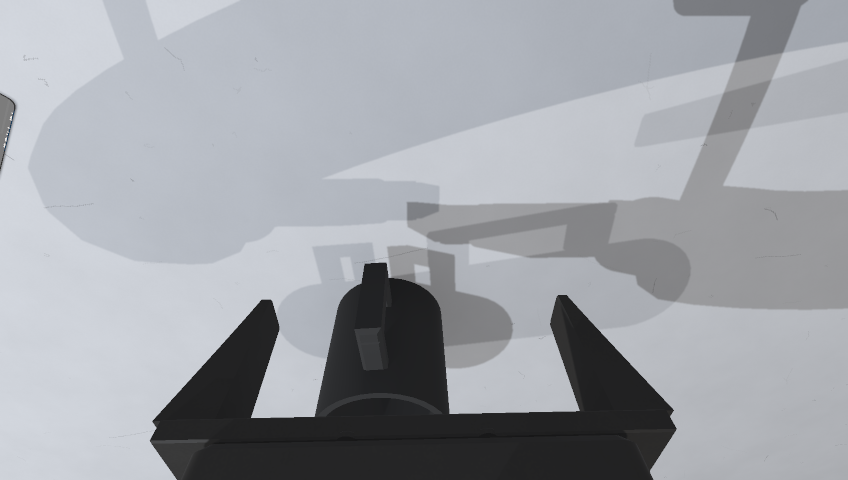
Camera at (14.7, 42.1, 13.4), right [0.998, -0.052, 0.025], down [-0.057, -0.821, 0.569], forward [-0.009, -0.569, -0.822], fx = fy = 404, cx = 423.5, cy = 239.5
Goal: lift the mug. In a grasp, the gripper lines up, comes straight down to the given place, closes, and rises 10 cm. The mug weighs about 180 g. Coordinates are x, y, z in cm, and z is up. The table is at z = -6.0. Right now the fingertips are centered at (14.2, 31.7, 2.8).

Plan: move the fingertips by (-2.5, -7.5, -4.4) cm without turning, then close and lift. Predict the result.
It's held firmly, and lifts cleanly.

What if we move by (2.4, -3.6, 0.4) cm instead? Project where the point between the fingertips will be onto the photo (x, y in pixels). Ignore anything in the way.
(480, 379)

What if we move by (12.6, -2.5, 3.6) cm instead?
(812, 426)

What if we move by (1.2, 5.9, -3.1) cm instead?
(437, 122)

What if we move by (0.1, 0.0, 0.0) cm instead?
(418, 311)

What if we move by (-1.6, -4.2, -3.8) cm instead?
(388, 319)

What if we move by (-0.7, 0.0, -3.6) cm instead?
(398, 253)
